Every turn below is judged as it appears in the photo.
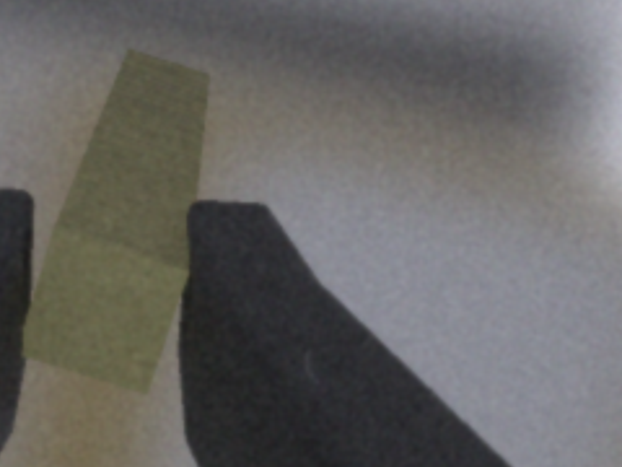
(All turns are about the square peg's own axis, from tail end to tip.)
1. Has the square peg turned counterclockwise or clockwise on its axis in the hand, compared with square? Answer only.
clockwise

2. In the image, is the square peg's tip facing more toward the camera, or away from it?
away

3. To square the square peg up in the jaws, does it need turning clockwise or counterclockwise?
counterclockwise
